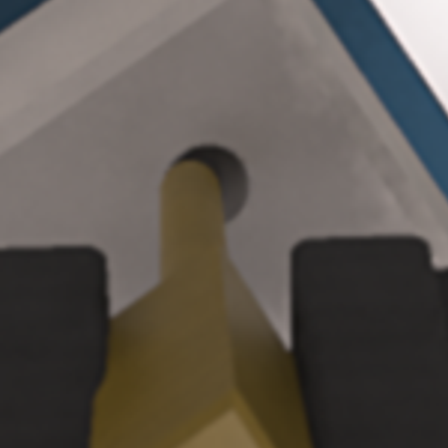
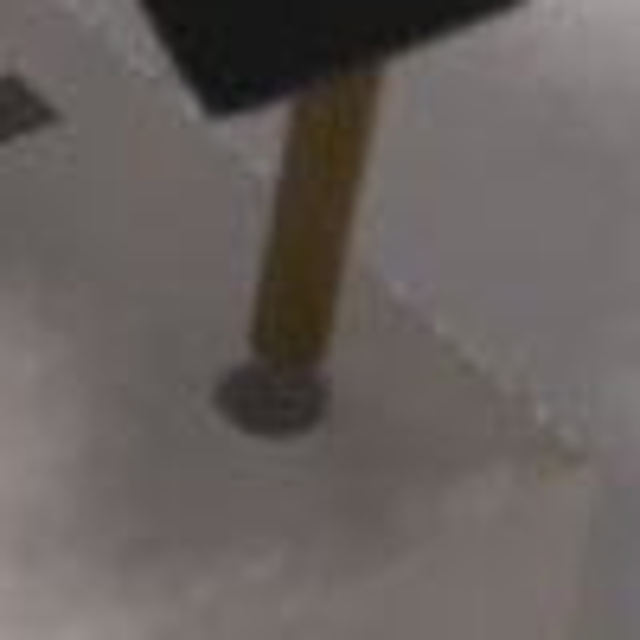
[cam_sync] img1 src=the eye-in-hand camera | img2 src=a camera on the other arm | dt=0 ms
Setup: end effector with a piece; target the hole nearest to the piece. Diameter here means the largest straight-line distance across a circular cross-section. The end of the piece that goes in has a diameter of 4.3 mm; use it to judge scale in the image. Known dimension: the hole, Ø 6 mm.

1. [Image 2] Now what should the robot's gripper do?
Tilt the piece's rear end 7 deg left and 3 deg toward the camera, pivoting on its tip. Shift the piece 0.15 cm toward the camera. Then push it straight in.
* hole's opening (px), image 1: (208, 188)
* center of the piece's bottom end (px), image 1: (189, 191)
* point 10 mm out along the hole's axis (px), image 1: (219, 250)
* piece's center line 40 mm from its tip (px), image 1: (205, 418)
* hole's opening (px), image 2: (275, 394)
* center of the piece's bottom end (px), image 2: (286, 348)
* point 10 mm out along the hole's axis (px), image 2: (280, 244)
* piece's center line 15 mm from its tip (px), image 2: (333, 110)
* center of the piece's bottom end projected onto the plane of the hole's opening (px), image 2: (285, 376)
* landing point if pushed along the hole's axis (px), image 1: (188, 180)
